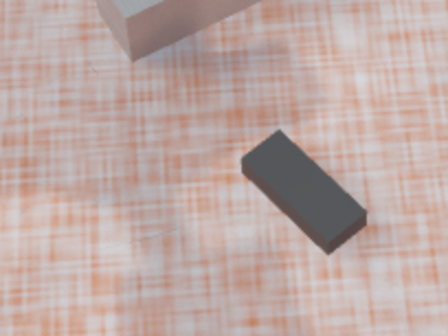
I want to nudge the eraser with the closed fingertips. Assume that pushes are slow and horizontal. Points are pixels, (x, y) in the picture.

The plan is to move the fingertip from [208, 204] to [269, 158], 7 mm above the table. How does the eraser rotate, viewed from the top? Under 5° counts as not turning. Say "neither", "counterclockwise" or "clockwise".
clockwise

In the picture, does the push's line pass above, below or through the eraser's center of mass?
Above it

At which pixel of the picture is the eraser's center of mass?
[303, 191]

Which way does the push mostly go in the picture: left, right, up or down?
right
